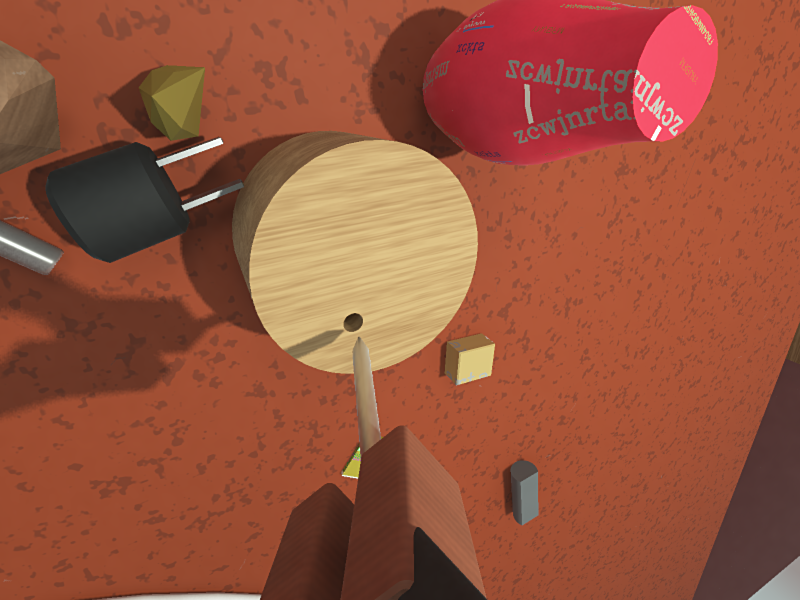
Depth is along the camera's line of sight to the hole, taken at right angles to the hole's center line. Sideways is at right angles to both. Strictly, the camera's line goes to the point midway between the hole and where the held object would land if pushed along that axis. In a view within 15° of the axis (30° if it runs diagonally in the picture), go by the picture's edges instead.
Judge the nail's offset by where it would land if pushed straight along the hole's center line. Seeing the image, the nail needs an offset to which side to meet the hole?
The right
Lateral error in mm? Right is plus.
-1.3 mm
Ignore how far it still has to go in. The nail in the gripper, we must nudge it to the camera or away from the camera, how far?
To the camera, 0.6 mm.
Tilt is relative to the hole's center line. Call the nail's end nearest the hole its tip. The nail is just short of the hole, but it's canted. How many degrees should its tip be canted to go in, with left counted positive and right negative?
+17°
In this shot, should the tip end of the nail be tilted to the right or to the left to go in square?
It should be tilted to the left.
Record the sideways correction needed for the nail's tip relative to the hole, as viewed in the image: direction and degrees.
Left, 17°
